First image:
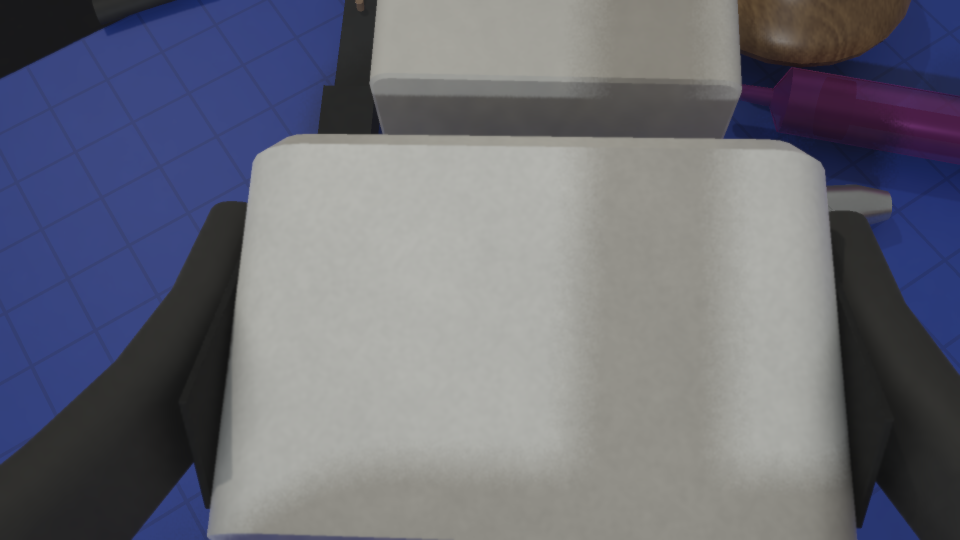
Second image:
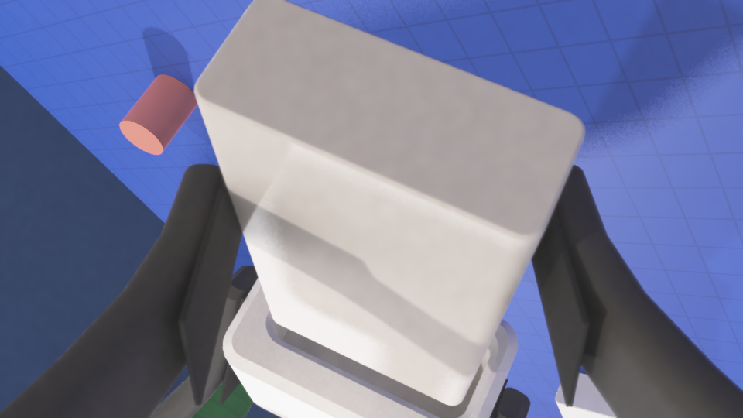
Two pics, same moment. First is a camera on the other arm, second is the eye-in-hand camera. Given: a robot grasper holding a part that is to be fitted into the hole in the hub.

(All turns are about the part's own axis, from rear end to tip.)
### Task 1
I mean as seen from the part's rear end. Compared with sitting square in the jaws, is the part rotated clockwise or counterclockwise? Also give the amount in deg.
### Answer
Clockwise, 25°

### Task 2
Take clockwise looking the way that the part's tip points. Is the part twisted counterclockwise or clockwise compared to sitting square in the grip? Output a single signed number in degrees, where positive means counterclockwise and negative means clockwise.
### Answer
-25
